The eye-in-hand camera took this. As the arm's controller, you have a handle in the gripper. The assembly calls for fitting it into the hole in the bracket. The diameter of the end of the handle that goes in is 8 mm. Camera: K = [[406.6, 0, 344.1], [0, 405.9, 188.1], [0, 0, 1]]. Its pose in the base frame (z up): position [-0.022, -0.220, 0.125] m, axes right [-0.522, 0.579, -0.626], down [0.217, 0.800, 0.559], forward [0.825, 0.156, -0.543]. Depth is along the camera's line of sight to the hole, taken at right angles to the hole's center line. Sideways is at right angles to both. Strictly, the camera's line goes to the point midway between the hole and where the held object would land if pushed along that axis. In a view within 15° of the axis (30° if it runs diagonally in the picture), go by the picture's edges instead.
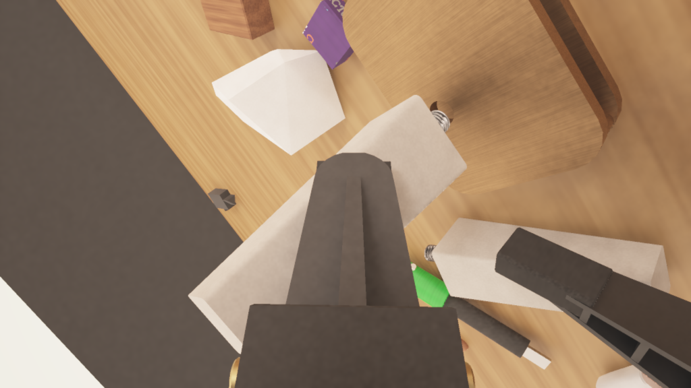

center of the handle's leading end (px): (439, 120)
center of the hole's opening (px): (441, 113)
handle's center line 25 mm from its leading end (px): (394, 163)
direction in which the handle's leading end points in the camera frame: [0.64, -0.58, 0.50]
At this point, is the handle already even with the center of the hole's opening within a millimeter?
no
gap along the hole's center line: 4 mm
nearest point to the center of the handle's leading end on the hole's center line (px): (435, 118)
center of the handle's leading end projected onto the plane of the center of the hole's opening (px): (445, 115)
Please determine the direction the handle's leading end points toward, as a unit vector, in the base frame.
[-0.05, -0.02, -1.00]
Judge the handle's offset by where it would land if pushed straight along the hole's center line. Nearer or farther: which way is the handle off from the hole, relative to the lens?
Nearer
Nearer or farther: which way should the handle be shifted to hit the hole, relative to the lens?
Farther
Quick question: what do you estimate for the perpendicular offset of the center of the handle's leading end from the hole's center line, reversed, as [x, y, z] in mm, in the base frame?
[0.9, -1.1, 0.0]
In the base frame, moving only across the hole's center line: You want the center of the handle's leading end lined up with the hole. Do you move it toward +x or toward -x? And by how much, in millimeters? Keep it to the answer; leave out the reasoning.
+x, 1 mm
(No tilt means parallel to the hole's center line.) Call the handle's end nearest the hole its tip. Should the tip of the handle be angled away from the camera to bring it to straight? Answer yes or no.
yes
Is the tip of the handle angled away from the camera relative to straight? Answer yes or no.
no
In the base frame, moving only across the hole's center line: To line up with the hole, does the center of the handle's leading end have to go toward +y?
no
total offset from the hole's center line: 1 mm
